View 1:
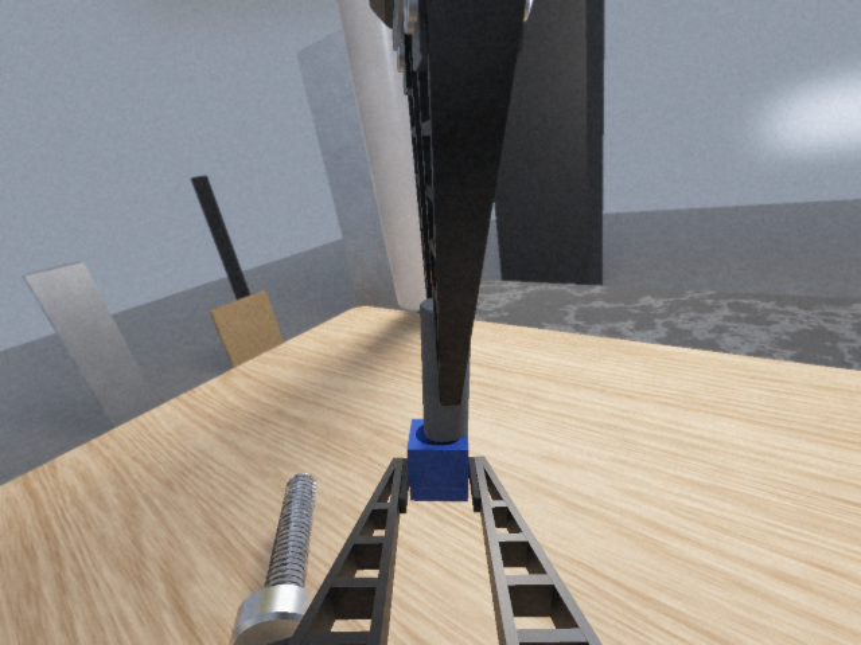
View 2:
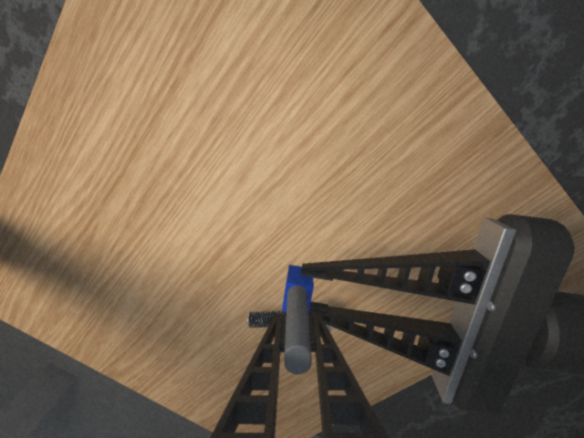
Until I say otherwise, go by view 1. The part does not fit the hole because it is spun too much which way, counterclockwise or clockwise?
counterclockwise

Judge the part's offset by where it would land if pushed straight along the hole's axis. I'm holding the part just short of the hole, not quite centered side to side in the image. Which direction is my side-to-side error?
Rightward.

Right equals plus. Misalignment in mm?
2.7 mm
